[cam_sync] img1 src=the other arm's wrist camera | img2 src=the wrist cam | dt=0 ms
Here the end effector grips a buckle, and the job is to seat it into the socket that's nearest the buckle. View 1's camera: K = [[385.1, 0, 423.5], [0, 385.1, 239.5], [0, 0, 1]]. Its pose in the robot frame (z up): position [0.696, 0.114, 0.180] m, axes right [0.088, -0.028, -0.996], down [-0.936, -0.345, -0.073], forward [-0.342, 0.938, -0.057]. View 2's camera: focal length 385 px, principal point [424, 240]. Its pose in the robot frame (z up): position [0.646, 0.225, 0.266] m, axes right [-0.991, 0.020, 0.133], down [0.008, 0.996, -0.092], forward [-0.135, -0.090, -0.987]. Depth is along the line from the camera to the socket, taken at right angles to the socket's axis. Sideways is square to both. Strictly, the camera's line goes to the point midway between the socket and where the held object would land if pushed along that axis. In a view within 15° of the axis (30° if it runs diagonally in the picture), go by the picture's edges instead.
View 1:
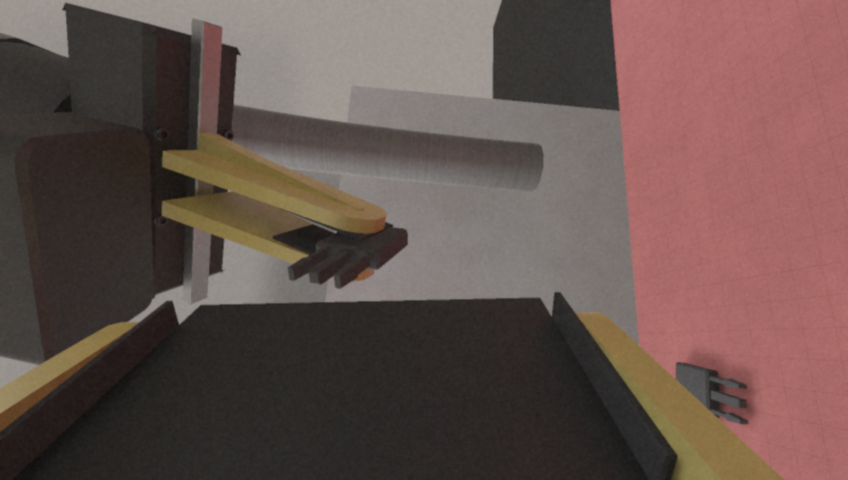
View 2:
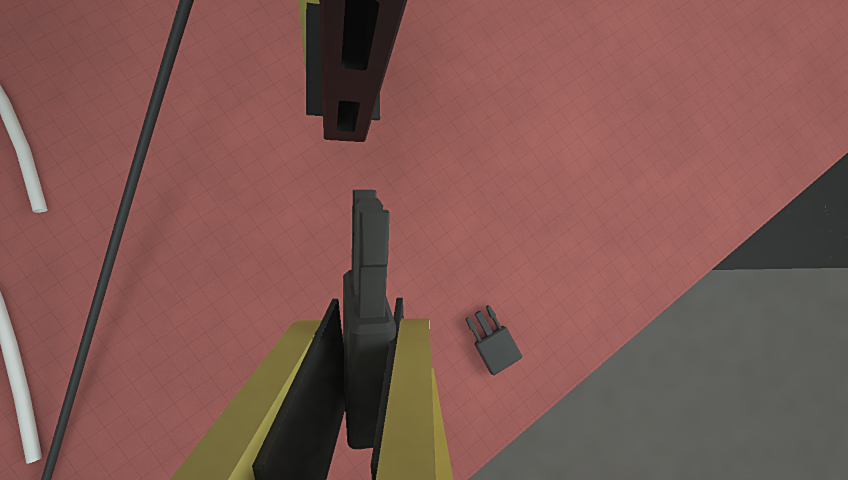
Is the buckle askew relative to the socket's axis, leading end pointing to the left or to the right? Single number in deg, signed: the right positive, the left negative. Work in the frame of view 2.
2

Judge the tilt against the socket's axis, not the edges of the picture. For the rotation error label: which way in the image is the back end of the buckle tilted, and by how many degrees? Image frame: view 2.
Left, 2°

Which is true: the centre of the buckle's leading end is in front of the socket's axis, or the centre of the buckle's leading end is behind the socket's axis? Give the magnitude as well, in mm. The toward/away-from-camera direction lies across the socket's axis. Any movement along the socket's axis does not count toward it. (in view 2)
in front, 1 mm

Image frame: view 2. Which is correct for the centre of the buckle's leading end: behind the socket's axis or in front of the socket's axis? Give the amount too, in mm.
in front, 1 mm

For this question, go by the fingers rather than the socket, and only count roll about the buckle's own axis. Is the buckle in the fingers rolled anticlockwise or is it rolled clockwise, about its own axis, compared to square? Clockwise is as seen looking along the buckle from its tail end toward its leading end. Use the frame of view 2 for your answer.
clockwise

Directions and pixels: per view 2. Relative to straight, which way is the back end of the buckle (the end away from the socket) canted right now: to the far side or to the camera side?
Far side

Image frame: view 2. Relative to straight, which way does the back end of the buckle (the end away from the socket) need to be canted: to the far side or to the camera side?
Camera side

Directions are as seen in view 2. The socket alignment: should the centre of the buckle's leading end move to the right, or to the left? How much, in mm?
left, 2 mm

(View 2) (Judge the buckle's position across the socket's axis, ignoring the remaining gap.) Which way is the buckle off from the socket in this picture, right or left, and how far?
Right, 2 mm
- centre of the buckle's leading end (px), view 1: [313, 277]
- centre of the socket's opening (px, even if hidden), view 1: [282, 326]
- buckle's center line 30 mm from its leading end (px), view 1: [366, 242]
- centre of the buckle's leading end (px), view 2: [368, 199]
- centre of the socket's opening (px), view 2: [357, 39]
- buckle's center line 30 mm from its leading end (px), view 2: [364, 359]
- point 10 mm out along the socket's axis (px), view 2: [358, 97]
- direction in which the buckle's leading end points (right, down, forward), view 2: [0.07, -0.95, -0.30]
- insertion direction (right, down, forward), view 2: [-0.02, -1.00, 0.07]
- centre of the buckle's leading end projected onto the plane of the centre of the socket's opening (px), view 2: [367, 38]
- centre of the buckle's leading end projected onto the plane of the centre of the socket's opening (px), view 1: [280, 333]

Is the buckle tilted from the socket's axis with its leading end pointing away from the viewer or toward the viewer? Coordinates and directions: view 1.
away

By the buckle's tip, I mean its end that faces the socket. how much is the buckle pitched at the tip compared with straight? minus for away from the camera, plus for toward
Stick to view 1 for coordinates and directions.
-12°
